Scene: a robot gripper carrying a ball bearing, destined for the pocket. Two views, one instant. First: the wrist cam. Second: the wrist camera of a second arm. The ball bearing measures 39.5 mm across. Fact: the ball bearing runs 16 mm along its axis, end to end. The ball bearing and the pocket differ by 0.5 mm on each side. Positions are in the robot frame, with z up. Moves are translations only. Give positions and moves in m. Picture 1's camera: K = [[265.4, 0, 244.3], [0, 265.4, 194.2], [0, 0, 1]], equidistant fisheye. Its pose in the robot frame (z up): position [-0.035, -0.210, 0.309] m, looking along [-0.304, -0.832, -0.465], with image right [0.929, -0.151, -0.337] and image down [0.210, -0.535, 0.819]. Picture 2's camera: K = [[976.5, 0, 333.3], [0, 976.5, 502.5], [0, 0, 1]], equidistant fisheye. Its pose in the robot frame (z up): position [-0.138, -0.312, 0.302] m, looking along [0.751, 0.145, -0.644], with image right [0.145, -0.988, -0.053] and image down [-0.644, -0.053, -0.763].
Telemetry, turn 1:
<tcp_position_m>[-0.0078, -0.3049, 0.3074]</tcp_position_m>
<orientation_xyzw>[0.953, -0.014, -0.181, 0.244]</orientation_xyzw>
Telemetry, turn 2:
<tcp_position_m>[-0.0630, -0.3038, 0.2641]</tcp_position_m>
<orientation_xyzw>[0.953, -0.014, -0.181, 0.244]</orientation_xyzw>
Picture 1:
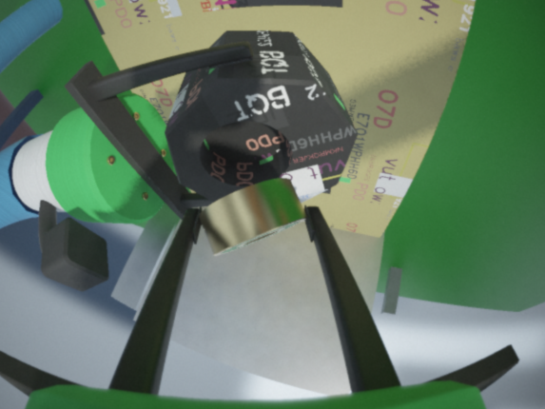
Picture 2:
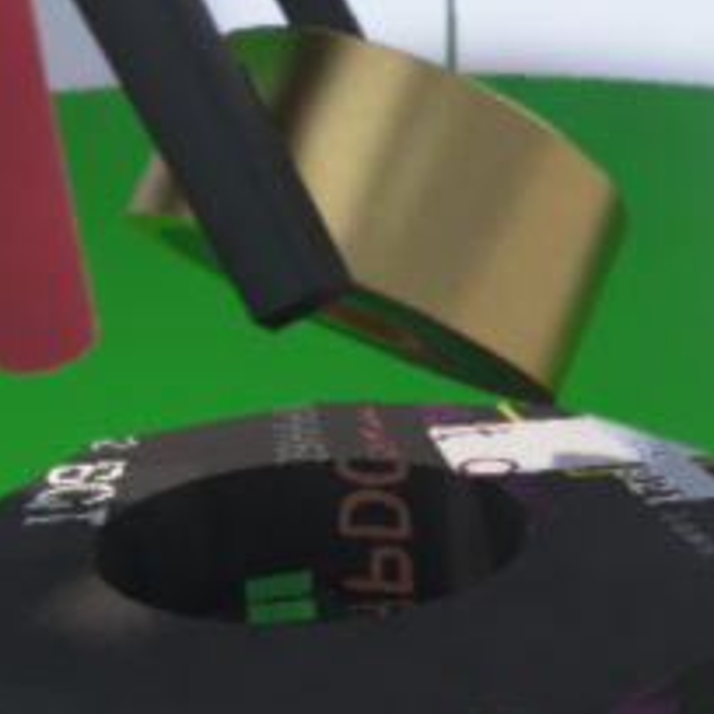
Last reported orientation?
[0.953, -0.014, -0.181, 0.244]
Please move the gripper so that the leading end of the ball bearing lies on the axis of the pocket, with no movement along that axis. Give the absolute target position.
[-0.0624, -0.2997, 0.2636]
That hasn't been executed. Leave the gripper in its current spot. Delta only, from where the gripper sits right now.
[0.0000, 0.0000, 0.0000]
